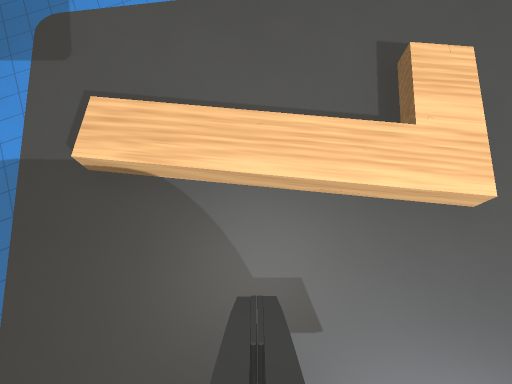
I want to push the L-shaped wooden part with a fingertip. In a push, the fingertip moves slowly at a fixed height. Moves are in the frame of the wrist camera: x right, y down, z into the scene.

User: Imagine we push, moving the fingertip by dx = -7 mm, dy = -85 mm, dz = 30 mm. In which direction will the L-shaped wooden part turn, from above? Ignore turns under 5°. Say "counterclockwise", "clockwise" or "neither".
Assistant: clockwise

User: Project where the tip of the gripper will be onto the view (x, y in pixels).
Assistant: (241, 92)

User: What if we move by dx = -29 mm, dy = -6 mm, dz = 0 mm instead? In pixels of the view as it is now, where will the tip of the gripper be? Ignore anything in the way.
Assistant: (171, 296)

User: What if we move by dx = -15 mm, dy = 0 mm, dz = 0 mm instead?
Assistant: (214, 314)
